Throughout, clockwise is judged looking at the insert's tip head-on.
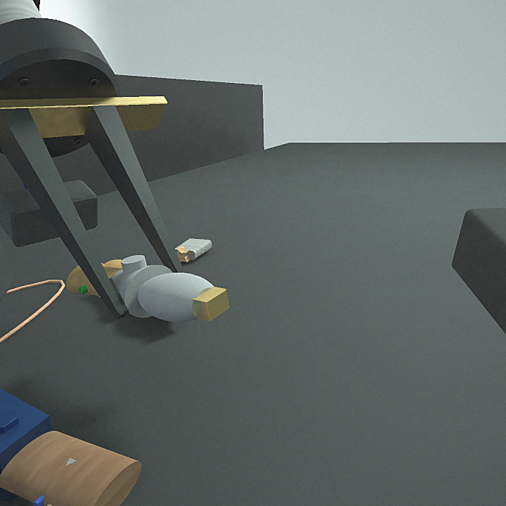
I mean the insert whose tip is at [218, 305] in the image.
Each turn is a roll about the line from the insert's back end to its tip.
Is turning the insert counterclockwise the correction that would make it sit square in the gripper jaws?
no
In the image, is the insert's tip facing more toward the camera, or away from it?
toward
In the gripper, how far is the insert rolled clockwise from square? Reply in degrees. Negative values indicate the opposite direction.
-5
